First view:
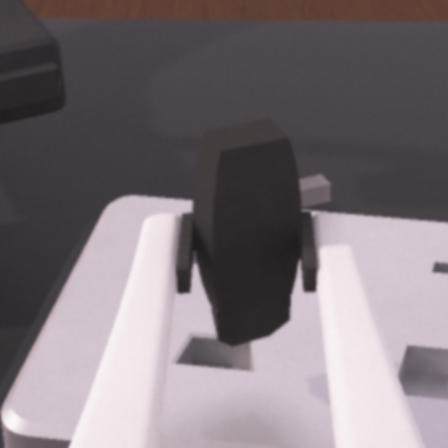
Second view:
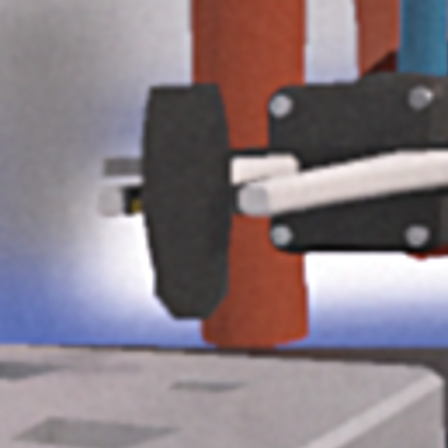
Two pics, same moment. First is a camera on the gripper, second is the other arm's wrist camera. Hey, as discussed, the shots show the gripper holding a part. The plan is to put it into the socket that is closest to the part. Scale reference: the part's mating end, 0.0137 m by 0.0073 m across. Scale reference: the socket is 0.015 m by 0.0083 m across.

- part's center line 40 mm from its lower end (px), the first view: [246, 138]
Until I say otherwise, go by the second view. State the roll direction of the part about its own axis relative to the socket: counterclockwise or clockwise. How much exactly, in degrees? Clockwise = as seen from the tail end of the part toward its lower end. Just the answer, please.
counterclockwise, 29.5 degrees
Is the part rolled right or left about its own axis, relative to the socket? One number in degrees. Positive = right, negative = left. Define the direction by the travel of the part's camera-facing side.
29.5
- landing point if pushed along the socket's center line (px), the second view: [194, 373]
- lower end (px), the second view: [191, 318]
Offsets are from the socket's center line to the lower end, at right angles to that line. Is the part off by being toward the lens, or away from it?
Away from the lens, 9.3 mm.
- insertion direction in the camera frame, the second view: [0.08, 0.97, 0.24]
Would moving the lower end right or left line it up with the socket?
right
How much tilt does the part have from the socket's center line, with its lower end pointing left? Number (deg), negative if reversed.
1.9
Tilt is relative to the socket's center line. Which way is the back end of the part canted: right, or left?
It's canted right.
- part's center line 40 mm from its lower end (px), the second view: [184, 89]
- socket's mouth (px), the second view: [203, 384]
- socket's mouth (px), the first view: [218, 350]
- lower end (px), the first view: [246, 335]
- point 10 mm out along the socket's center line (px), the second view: [200, 328]
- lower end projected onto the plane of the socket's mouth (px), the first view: [245, 379]
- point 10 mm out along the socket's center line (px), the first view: [218, 308]
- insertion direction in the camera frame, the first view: [-0.04, 0.91, 0.42]
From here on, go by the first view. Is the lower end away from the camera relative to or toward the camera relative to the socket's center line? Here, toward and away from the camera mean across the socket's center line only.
toward
